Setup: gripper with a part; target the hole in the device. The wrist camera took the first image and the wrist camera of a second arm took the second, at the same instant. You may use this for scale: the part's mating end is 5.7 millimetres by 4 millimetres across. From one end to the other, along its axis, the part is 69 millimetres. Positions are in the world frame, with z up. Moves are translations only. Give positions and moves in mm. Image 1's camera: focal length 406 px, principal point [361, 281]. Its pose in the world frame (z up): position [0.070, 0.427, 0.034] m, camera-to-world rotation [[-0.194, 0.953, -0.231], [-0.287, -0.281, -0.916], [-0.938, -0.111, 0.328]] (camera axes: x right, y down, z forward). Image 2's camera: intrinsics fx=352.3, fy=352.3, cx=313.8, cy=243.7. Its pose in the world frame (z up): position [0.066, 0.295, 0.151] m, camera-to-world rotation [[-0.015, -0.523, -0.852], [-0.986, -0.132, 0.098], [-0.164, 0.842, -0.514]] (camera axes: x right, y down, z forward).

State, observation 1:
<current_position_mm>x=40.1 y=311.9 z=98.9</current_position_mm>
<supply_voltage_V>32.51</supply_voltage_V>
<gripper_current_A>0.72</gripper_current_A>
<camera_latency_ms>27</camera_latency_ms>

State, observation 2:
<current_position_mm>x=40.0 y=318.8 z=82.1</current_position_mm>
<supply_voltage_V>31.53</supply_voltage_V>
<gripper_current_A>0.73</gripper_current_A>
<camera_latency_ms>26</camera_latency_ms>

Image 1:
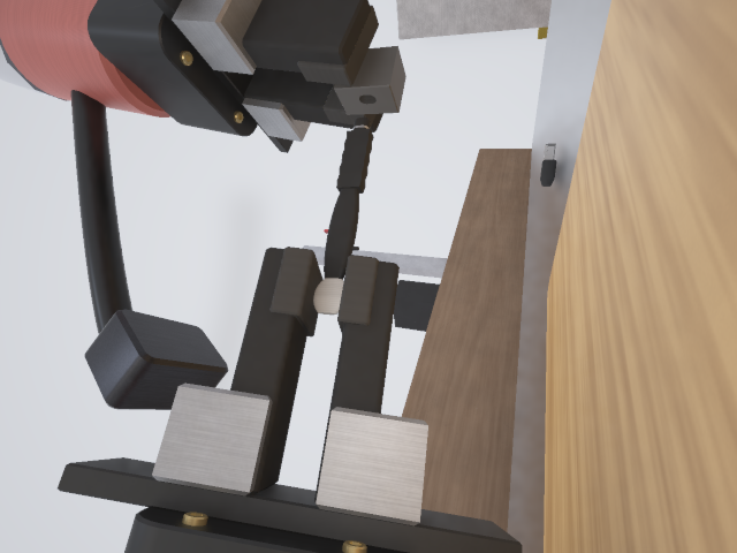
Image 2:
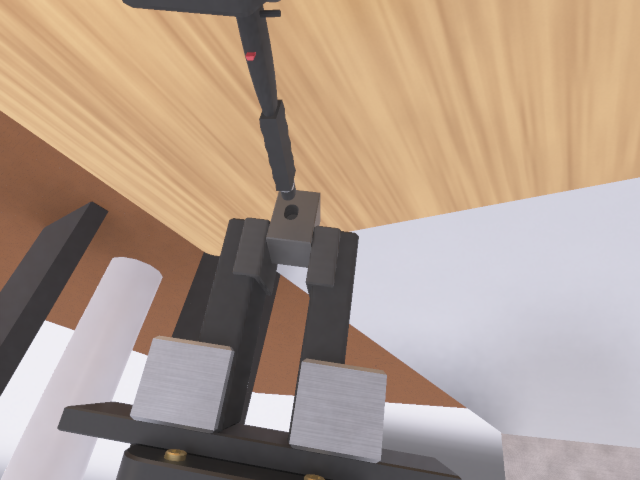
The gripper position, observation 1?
x=40.1 y=311.9 z=98.9
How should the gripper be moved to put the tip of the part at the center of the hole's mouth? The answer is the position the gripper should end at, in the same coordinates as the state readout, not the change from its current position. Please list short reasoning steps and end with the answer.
Now at x=40.0 y=318.8 z=82.1
Move by x=-8.9 y=-0.1 z=0.0
x: 40.0 - 8.9 = 31.1
y: 318.8 - 0.1 = 318.7
z: 82.1 + 0.0 = 82.1
Final answer: x=31.1 y=318.7 z=82.1
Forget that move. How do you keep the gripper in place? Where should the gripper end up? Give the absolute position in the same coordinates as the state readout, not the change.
x=40.0 y=318.8 z=82.1
